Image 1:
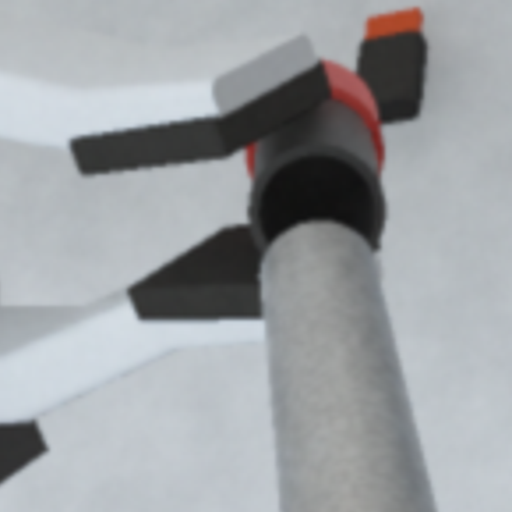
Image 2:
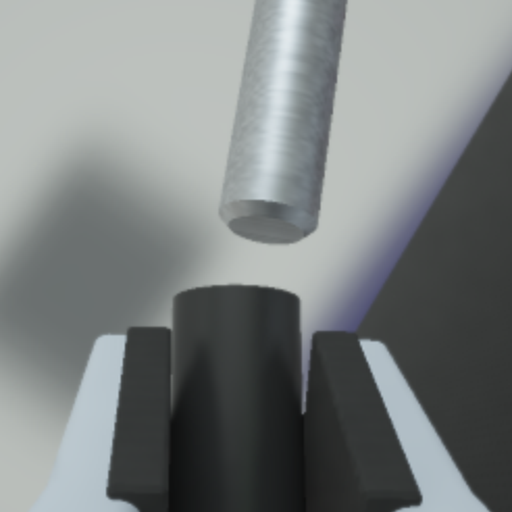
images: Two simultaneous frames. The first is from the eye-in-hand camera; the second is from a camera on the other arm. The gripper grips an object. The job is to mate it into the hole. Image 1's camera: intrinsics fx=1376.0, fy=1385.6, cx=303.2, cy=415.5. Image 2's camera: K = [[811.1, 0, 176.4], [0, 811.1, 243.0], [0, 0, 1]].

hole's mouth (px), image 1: (317, 213)
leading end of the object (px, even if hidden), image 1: (317, 270)
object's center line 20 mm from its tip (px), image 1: (331, 351)
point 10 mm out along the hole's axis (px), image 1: (317, 235)
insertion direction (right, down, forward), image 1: [0.00, -0.40, 0.92]
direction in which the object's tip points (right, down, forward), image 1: [-0.06, -0.53, 0.85]
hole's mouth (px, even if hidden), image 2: (236, 300)
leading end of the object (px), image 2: (265, 230)
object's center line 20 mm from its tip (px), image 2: (285, 106)
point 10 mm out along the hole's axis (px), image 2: (236, 232)
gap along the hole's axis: 9.9 mm
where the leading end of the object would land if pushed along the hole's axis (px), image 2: (266, 299)
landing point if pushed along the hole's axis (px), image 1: (317, 246)

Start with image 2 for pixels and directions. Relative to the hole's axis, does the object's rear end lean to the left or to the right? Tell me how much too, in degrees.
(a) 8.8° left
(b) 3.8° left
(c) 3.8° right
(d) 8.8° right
d

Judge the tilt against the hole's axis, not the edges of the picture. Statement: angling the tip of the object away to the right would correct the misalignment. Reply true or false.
true

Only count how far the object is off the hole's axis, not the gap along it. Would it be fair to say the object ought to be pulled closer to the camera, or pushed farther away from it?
pushed

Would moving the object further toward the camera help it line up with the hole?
No

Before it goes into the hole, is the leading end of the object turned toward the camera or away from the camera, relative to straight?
toward
